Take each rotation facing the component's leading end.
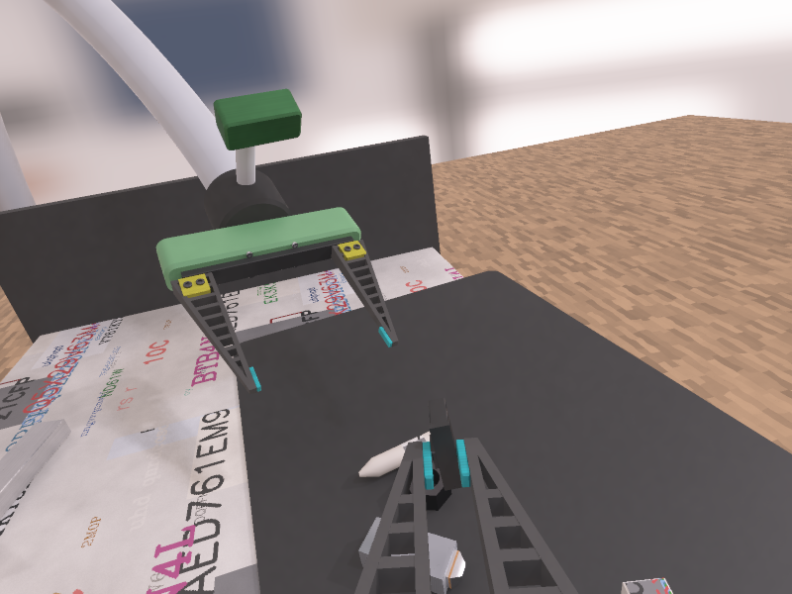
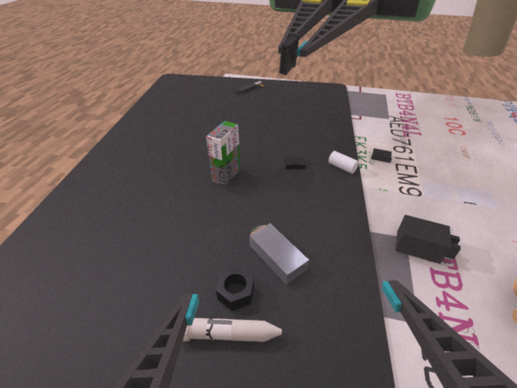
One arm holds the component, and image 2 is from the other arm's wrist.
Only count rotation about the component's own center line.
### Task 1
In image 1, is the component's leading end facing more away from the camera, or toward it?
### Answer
Away
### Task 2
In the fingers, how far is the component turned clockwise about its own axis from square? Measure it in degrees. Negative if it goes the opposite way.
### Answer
8
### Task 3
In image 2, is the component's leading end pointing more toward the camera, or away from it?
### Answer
Toward
